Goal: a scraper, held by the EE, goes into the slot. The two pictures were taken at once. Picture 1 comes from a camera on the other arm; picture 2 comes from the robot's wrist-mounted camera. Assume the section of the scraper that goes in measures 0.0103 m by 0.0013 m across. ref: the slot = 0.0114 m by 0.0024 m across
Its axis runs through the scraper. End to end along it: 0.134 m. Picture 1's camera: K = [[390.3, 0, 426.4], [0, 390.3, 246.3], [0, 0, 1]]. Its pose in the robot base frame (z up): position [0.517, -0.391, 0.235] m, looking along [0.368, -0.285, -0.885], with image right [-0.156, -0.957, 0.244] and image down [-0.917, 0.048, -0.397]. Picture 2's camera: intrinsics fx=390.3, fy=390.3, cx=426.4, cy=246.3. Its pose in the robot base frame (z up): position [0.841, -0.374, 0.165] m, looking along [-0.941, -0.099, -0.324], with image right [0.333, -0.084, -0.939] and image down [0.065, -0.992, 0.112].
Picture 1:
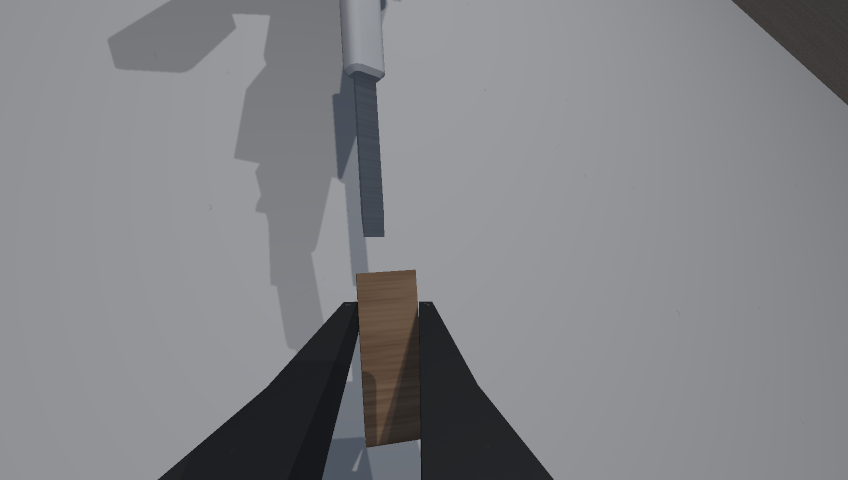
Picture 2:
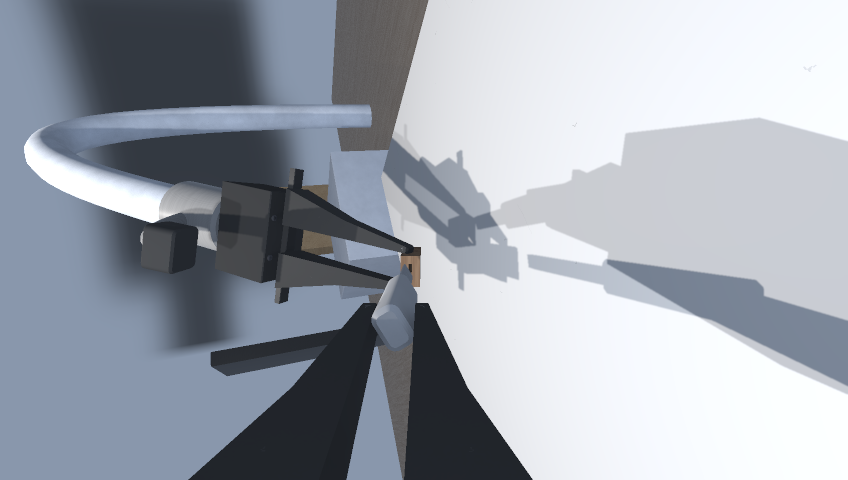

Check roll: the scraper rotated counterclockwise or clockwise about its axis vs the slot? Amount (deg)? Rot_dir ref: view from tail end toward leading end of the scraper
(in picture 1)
Counterclockwise, 32°
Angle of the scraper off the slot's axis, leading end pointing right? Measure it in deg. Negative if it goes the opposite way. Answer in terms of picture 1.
0
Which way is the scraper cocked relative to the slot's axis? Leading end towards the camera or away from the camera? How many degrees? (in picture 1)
0°
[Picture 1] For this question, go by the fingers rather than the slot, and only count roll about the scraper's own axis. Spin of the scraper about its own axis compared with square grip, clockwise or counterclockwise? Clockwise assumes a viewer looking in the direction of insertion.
Counterclockwise
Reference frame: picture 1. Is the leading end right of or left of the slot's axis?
Left
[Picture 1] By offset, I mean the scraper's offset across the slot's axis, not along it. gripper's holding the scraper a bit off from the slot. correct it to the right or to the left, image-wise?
to the right
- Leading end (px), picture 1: [374, 236]
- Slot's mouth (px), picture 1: [384, 271]
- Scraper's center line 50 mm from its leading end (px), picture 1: [367, 116]
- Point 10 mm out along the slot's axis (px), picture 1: [383, 247]
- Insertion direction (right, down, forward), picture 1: [0.07, 1.00, -0.06]
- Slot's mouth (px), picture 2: [410, 271]
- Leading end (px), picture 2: [408, 269]
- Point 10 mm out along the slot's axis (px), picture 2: [409, 273]
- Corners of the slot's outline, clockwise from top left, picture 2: [408, 263], [411, 263], [411, 279], [408, 279]
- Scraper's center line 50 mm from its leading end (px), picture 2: [404, 283]
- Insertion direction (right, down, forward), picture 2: [-0.01, -0.10, 1.00]
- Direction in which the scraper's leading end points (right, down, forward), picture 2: [-0.01, -0.10, 1.00]
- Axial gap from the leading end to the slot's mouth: 1.44 cm
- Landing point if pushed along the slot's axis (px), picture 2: [409, 266]
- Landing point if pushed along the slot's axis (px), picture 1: [376, 272]
